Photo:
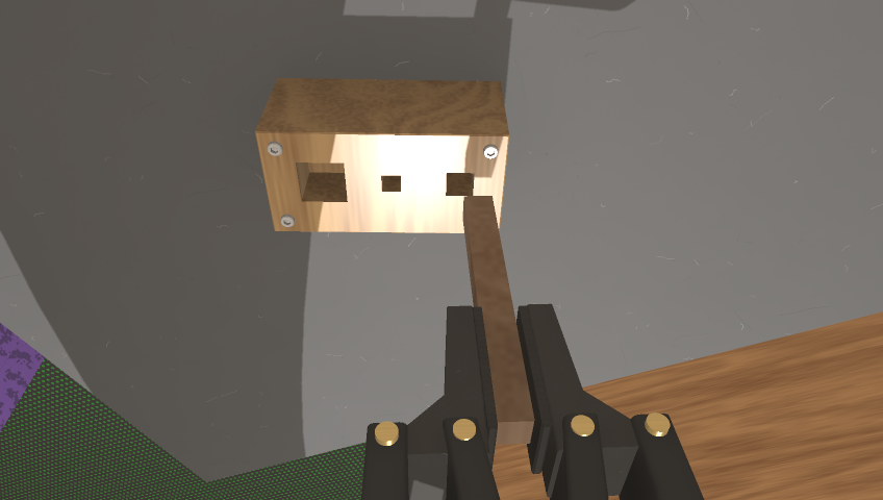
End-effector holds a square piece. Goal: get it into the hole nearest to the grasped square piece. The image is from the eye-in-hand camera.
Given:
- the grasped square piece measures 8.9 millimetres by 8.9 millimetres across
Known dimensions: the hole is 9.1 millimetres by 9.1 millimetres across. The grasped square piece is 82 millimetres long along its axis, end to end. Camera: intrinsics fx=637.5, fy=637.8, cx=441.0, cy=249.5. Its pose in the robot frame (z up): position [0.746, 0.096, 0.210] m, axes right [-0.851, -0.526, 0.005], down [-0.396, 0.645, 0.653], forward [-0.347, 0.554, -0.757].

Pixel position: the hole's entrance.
[459, 184]

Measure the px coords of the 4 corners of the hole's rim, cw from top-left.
[446, 172], [474, 173], [473, 195], [445, 195]

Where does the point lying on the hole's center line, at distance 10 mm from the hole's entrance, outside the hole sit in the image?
[460, 202]

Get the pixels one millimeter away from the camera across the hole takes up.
2.5

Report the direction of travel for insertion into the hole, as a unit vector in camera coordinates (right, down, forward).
[0.00, -0.65, 0.76]

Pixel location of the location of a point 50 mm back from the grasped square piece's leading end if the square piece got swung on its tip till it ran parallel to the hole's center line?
[486, 325]

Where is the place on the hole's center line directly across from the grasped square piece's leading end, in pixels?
[460, 206]

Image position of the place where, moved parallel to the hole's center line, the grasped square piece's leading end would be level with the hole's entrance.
[475, 184]

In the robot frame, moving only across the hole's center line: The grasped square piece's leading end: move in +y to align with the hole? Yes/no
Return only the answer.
yes

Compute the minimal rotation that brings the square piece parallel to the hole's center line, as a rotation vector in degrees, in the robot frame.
[-1, 2, 0]

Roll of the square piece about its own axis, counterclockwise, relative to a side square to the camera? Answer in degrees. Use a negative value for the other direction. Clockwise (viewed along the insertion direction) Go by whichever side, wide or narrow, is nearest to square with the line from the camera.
-10

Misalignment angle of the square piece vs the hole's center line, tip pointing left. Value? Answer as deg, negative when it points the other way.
3

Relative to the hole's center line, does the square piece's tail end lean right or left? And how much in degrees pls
right, 3°

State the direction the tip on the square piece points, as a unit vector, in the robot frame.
[0.04, 0.03, -1.00]

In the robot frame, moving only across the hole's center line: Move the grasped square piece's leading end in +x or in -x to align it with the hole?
+x
